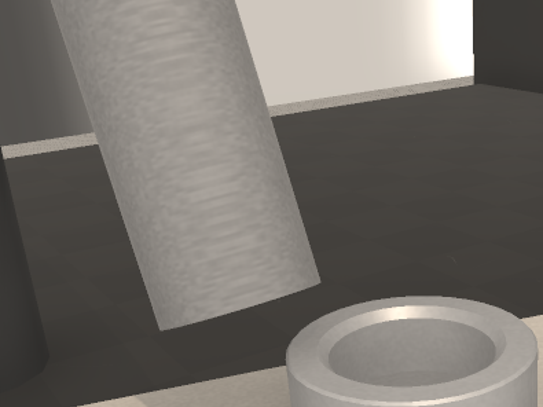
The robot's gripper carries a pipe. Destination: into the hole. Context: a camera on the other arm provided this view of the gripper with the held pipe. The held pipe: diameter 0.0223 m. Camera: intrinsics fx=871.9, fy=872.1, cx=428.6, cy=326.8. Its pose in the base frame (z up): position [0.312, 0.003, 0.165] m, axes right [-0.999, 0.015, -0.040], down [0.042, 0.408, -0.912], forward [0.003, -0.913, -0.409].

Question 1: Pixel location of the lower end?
[241, 305]
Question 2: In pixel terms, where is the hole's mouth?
[411, 342]
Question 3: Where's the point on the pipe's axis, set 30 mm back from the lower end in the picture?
[172, 88]
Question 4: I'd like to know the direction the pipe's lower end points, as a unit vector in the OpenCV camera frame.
[0.28, 0.95, 0.12]
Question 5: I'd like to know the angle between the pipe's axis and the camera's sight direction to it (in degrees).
88°
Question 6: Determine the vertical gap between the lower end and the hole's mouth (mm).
4.9 mm
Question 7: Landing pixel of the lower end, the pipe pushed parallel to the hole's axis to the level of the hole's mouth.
[246, 338]
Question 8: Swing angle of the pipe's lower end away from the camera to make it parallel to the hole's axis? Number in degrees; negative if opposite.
+18
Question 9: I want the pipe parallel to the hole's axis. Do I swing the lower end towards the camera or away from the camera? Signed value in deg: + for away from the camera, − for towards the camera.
+18
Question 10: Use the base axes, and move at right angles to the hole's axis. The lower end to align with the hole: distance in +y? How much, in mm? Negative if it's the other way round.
+3.6
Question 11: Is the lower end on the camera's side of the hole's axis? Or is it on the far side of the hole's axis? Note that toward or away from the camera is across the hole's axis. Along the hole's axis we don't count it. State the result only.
far side
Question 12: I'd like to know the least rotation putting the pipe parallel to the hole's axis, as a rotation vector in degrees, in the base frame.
[-16, -14, 0]
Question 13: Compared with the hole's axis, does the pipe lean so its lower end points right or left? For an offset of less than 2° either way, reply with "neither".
right
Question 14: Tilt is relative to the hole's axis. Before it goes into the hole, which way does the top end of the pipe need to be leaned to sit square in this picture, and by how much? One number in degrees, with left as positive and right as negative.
-11°
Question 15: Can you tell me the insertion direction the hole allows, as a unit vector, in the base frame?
[0.00, 0.00, -1.00]
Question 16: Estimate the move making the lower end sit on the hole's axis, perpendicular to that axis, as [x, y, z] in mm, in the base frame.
[-22.9, 3.6, 0.0]
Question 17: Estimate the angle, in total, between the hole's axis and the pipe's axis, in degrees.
22°
